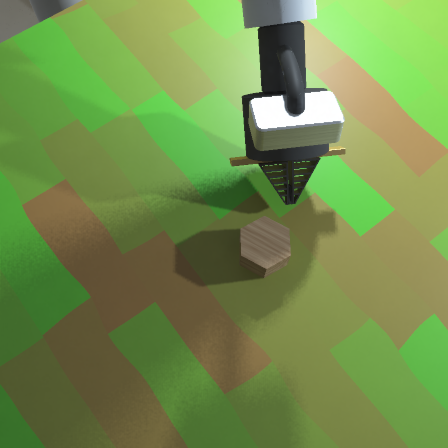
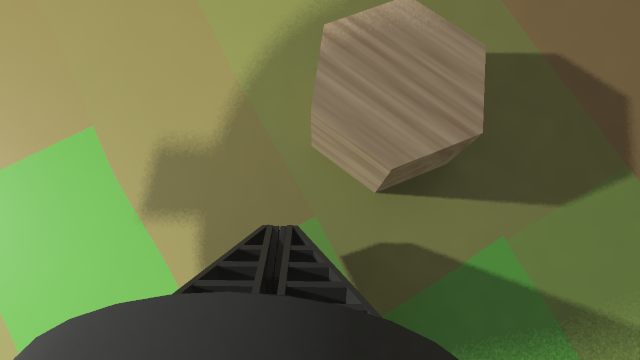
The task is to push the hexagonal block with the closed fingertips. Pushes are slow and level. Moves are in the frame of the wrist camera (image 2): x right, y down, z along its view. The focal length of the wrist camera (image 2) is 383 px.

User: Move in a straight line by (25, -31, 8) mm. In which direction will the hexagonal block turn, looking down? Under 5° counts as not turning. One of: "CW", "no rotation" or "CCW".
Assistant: no rotation
